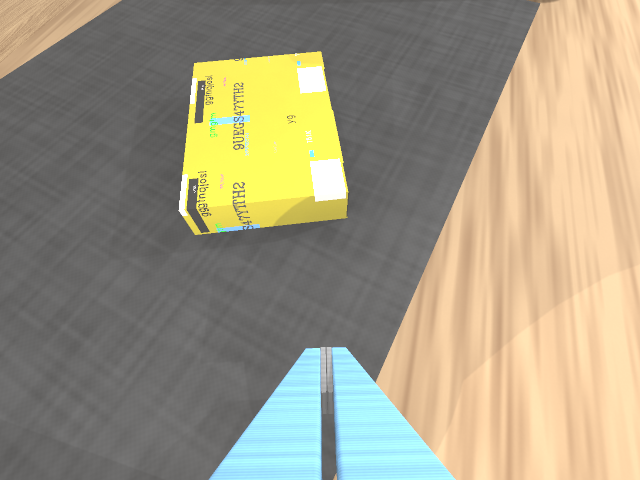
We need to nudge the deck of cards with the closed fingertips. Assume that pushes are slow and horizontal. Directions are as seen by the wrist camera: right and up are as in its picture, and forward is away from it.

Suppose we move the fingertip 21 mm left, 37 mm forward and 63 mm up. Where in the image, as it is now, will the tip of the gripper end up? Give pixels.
(275, 183)

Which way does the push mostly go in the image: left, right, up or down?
up

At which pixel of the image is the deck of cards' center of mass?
(264, 134)

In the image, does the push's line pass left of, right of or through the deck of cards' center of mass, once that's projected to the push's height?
Through it

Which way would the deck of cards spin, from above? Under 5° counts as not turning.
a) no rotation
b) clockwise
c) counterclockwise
a

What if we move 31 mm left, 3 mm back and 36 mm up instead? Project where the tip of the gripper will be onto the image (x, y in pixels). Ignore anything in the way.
(229, 246)

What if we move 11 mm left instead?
(292, 357)
